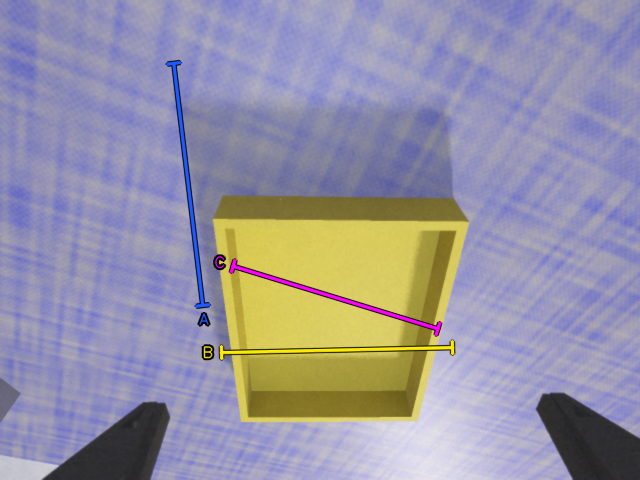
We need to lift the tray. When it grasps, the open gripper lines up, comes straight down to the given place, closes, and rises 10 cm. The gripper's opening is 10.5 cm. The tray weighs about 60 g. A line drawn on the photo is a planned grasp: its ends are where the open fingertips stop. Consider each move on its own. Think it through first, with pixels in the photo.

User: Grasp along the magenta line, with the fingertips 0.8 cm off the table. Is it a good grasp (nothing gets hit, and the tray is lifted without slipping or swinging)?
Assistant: Open fingertips: (233, 266) and (437, 328)
Way in: a finger hits the tray at (222, 285).
Answer: No

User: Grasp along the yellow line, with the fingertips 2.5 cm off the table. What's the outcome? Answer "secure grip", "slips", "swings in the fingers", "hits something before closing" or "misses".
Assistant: Open fingertips: (221, 352) and (452, 347)
Way in: clear.
Between the pads: nothing. They close 0.5 cm short of it.
Answer: misses
